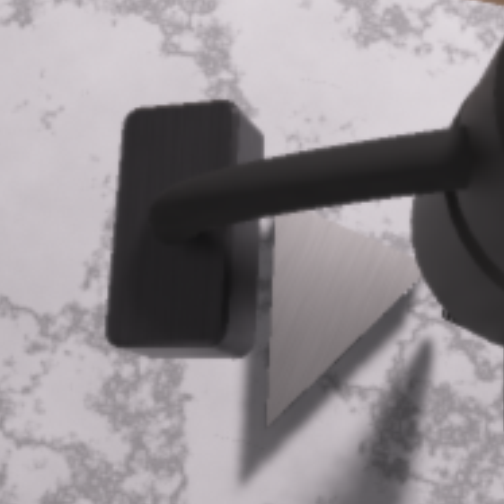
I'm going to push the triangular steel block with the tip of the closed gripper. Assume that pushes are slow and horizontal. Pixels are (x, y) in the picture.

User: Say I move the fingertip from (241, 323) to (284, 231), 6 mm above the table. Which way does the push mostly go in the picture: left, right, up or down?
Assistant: up

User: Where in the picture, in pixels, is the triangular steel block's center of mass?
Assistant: (323, 300)

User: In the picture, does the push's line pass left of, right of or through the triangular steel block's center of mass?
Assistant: Left of it

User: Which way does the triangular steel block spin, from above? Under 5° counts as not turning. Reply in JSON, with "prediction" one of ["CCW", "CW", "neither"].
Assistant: {"prediction": "CW"}
